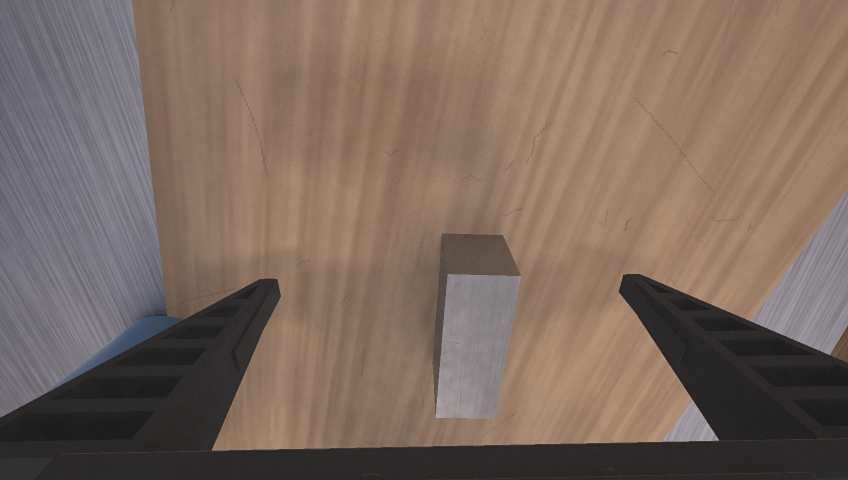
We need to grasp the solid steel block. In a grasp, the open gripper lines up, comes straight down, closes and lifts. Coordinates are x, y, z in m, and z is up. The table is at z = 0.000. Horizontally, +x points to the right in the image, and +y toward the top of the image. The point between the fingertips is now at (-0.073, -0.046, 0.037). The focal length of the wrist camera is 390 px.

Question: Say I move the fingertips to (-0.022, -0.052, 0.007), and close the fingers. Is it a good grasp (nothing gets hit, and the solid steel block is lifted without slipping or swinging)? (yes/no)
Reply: no

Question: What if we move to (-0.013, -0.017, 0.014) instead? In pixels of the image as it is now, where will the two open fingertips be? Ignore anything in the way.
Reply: (471, 169) and (790, 166)
